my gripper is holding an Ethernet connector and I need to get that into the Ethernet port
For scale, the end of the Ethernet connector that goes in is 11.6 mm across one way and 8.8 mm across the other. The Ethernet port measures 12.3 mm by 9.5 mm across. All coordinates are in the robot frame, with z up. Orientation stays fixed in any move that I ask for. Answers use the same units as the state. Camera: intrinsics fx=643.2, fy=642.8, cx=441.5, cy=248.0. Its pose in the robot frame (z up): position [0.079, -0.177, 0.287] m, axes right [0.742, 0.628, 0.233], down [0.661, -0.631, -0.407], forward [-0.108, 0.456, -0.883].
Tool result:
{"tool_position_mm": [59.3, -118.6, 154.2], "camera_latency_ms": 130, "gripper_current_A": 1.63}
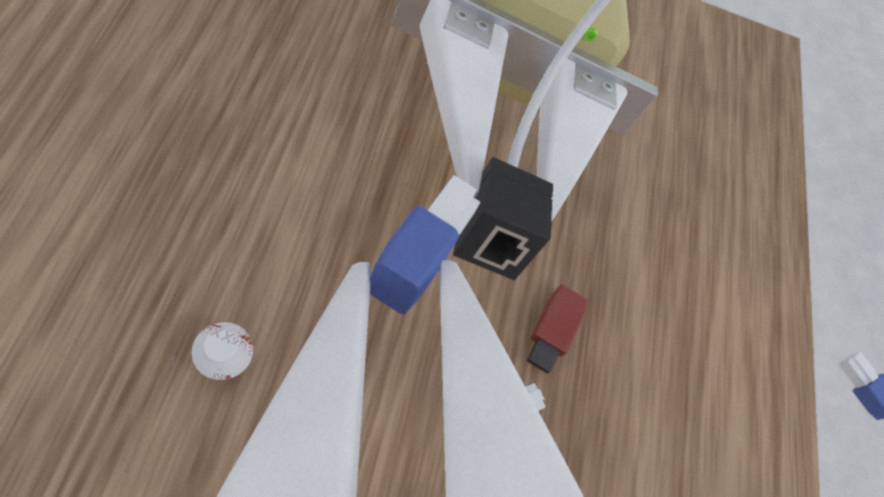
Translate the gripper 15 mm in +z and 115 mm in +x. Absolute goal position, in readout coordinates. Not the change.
[174.3, -118.6, 169.2]
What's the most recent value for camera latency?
130 ms
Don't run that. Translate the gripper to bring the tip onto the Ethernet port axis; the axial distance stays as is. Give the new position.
[76.0, -114.7, 139.4]
